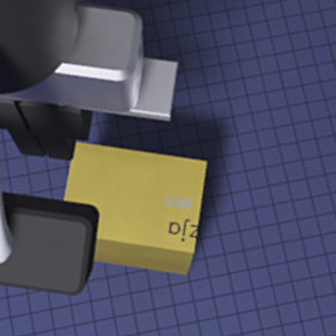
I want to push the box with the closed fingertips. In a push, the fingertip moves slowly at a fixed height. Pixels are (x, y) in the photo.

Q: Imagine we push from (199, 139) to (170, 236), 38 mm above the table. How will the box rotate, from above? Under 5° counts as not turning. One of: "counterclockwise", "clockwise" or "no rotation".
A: clockwise
